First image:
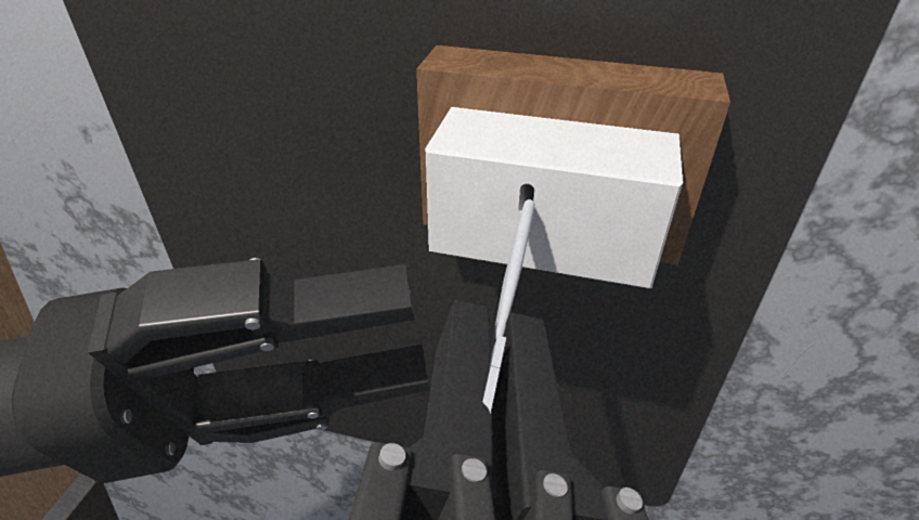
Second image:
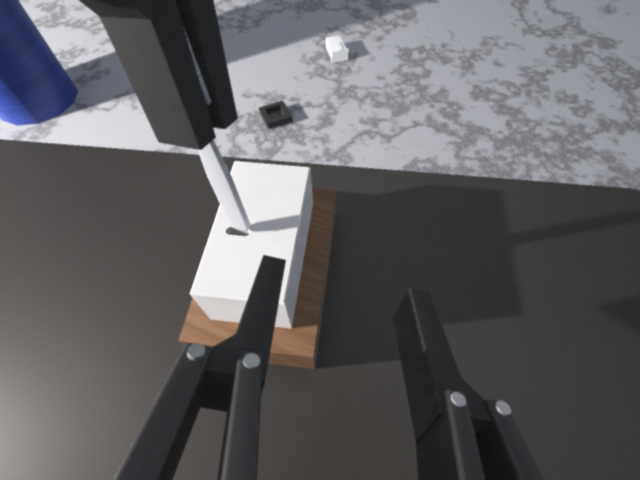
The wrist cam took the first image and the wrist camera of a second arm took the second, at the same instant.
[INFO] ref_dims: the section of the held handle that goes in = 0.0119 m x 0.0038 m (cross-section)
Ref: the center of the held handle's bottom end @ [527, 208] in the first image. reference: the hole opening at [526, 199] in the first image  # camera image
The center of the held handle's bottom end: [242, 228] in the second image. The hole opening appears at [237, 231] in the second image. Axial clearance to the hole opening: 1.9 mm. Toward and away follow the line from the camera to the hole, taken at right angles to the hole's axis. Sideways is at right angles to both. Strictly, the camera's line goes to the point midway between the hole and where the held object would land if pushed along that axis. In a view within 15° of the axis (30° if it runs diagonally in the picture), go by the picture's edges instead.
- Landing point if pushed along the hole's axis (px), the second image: [242, 230]
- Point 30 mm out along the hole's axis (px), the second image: [223, 195]

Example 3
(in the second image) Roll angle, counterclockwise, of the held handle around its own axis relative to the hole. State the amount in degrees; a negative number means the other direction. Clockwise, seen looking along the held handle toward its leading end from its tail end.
-11

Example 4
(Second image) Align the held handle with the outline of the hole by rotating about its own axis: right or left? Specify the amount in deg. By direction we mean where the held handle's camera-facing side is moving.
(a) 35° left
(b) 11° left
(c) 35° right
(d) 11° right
d
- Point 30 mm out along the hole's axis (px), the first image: [510, 250]

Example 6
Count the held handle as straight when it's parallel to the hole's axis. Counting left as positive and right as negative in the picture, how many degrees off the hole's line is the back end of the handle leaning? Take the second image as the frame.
2°

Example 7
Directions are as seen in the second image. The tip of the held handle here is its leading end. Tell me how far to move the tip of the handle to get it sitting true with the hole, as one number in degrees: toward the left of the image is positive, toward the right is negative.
2°
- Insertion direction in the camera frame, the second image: [0.01, 0.52, 0.85]
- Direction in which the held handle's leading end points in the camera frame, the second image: [0.07, 0.56, 0.82]
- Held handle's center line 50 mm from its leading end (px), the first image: [507, 295]
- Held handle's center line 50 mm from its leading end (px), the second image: [211, 156]

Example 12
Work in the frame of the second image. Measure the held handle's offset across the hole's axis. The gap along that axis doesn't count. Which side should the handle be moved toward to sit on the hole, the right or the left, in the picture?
left
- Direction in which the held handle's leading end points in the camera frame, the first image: [0.21, -0.57, 0.80]

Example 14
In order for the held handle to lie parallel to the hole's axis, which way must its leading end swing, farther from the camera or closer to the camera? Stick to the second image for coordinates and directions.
Farther

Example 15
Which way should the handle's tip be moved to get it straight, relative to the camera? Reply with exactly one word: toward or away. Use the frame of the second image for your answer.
away
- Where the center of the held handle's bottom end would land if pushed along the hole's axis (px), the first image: [528, 205]

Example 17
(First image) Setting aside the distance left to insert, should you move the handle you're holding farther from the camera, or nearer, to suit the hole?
Nearer
